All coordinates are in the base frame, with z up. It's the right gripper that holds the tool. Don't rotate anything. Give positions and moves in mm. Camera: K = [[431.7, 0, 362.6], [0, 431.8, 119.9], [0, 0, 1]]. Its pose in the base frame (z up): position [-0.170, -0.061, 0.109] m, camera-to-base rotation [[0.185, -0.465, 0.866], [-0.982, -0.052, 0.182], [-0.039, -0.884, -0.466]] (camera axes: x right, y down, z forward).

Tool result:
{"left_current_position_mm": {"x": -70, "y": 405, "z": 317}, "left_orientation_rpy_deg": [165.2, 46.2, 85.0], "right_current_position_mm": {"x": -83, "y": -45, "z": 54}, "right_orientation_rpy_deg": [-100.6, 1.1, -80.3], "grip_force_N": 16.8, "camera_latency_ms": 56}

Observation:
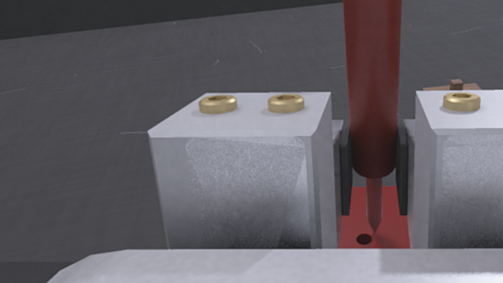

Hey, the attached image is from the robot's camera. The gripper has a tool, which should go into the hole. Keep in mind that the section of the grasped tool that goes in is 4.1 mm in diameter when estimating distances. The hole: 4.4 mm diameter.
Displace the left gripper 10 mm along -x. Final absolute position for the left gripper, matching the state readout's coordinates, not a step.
{"x": -80, "y": 405, "z": 317}
